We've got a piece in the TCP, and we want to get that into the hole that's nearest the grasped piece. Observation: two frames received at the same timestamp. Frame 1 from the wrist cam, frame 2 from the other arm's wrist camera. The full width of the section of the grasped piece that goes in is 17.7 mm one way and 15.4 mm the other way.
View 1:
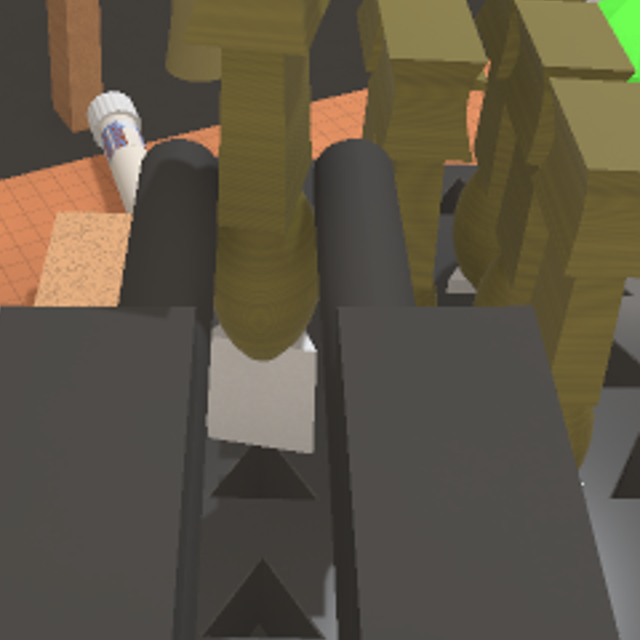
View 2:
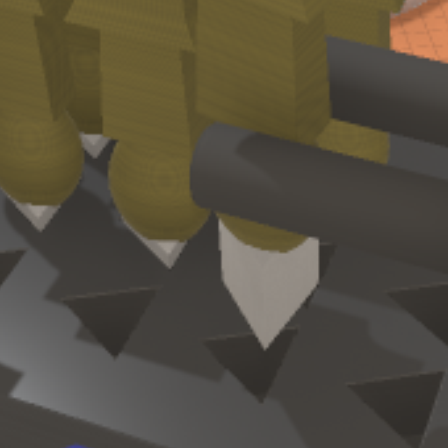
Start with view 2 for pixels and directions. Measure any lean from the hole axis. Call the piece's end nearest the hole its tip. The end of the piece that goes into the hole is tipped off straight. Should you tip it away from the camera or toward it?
toward

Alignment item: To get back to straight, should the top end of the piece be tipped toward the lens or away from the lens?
The top end should be tipped 2° away from the lens.

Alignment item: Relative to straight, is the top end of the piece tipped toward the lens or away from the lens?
The top end is tipped 2° toward the lens.

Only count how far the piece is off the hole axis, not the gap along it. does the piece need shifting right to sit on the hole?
no

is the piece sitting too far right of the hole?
yes

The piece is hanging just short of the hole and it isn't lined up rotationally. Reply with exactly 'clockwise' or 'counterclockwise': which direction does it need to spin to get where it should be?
counterclockwise

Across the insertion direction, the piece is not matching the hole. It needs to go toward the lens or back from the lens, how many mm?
Back from the lens, 1 mm.

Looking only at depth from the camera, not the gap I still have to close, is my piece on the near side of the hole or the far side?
It's on the near side.

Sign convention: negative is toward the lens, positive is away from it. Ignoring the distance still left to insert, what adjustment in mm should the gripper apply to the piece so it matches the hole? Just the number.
1
